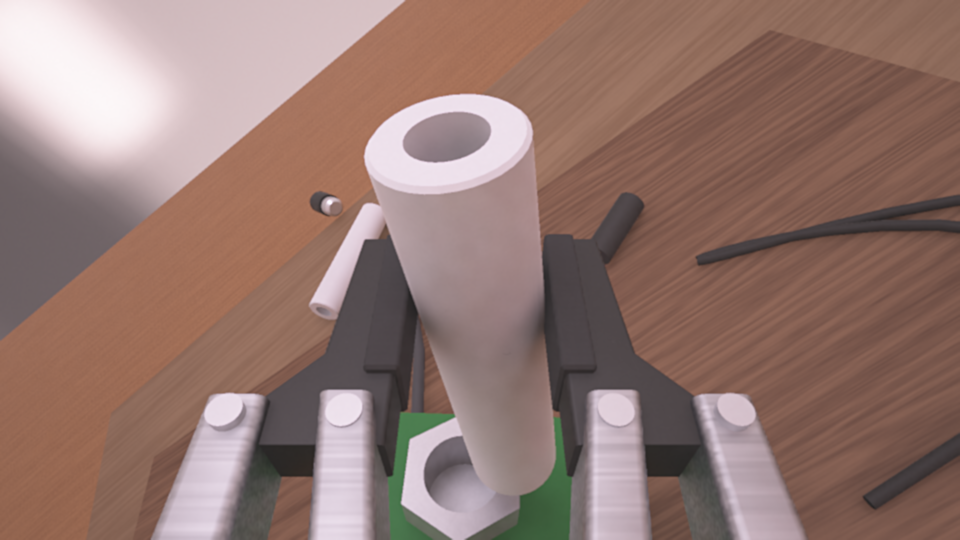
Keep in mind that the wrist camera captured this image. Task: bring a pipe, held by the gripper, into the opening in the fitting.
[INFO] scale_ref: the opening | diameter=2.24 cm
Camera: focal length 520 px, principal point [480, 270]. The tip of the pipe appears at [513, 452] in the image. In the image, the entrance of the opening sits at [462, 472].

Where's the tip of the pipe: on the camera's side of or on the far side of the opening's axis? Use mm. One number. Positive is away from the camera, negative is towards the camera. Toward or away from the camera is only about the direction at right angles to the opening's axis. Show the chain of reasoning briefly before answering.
Leading end at [513, 452], opening at [462, 472]
Gap along the axis ≈ 16.9 mm
Pushed straight in, it lands at [510, 478]
Its miss has a component of 5.2 px towards the camera
Scale that way ≈ 3.48 px/mm
Offset = 5.2 / 3.48 = 1.5 mm
Answer: -1.5
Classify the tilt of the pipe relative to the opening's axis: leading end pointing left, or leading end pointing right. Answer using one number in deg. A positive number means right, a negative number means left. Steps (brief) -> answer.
Leading end at [513, 452]
50 mm back along its center line: [490, 342]
If it were straight, that would be at [525, 337]
The difference has a component of 35.3 px left
At about 5.21 px/mm, that's 35.3 / 5.21 = 6.8 mm
Its rear end leans asin(6.8 / 50) = 8° that way, so its leading end points right
Answer: 8
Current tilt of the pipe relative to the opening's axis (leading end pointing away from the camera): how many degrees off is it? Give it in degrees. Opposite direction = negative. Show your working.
Leading end at [513, 452]
50 mm back along its center line: [490, 342]
If it were straight, that would be at [525, 337]
The difference has a component of 4.0 px towards the camera
At about 4.23 px/mm, that's 4.0 / 4.23 = 0.9 mm
Its rear end leans asin(0.9 / 50) = 1° that way, so its leading end points away from the camera
Answer: 1
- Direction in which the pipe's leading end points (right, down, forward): [0.14, 0.68, 0.72]
